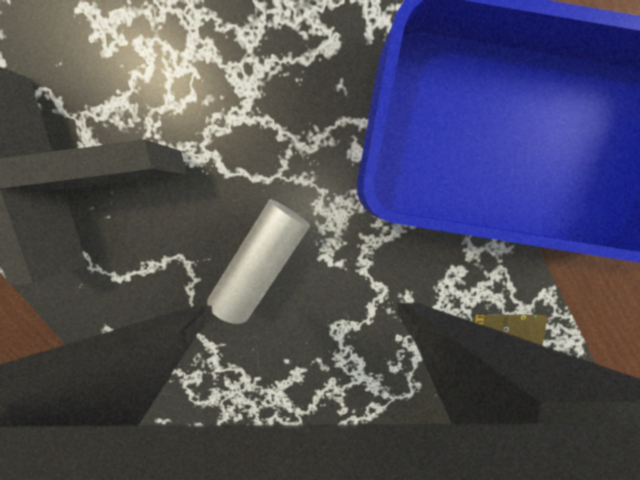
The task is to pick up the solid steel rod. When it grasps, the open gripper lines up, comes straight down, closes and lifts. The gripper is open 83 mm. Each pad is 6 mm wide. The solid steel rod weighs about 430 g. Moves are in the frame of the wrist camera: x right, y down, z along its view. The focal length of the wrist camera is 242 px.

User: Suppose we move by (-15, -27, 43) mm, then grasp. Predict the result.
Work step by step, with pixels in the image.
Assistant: Open fingertips: (220, 247) and (351, 245)
Their height above the table: 20 mm
Way in: clear.
The fingers overlap it by 10 mm from their tips.
They meet a corner or a slope.
That's too steep for friction to hold.
Answer: It slips out of the fingers as they lift.

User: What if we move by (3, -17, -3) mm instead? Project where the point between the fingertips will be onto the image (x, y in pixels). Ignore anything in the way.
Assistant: (310, 272)

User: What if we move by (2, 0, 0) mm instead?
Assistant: (309, 309)
